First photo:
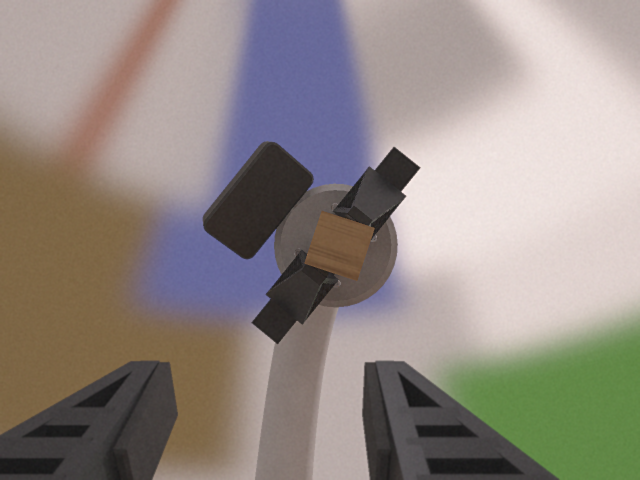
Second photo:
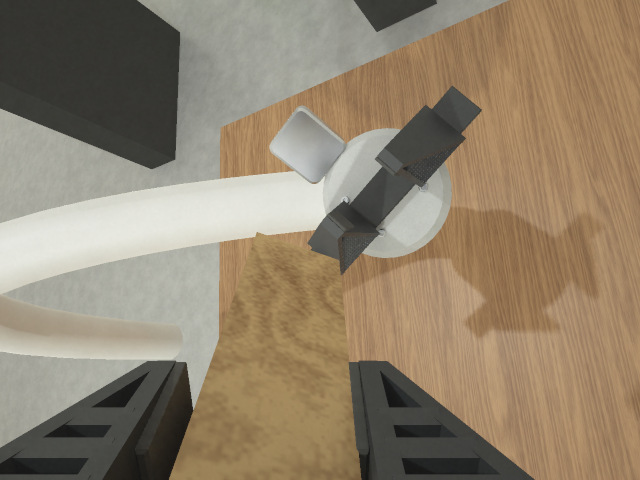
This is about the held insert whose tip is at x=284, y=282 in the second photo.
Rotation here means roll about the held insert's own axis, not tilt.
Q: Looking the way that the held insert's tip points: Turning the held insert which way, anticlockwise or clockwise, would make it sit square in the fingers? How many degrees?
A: anticlockwise, 21°
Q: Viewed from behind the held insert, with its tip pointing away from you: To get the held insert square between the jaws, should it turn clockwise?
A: no
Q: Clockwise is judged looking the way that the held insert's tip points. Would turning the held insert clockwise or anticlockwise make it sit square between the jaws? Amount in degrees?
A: anticlockwise, 21°
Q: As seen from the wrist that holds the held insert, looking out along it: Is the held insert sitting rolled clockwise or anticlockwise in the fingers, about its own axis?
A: clockwise
